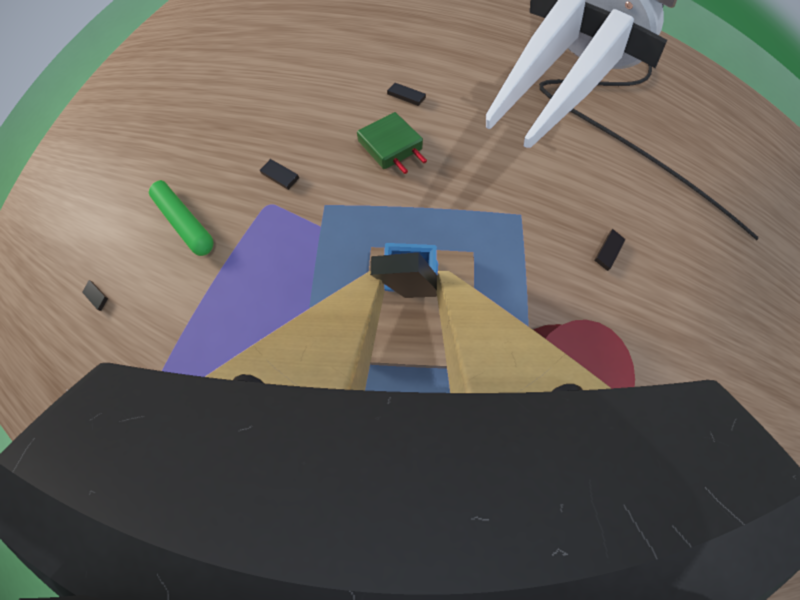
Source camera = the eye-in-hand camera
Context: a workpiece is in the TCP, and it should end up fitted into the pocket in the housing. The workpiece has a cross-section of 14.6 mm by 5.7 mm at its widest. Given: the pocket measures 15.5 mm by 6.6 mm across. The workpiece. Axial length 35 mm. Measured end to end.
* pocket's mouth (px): [410, 257]
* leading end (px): [423, 289]
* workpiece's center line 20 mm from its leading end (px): [408, 276]
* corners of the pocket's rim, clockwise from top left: [391, 249], [429, 250], [429, 266], [390, 264]
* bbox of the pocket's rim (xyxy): [390, 249, 429, 266]
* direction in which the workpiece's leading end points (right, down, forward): [0.30, 0.19, 0.93]
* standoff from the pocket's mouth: 2.5 mm
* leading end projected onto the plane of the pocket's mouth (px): [423, 291]

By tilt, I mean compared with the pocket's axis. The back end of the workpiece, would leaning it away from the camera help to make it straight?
Yes

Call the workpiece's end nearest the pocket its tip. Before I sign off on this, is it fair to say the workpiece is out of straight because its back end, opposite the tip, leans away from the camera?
No

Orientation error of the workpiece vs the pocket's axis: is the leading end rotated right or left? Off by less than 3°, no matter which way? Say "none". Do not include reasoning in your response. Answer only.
right

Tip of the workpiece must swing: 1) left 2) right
1

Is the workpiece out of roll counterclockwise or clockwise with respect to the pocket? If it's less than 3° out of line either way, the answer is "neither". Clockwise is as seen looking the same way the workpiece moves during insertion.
neither

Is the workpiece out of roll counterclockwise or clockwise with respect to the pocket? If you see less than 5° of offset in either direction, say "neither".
neither

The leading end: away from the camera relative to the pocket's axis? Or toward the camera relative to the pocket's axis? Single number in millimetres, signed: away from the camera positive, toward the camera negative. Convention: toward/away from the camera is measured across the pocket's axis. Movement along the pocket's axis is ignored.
-13.9

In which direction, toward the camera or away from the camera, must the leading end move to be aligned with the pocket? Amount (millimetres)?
13.9 mm away
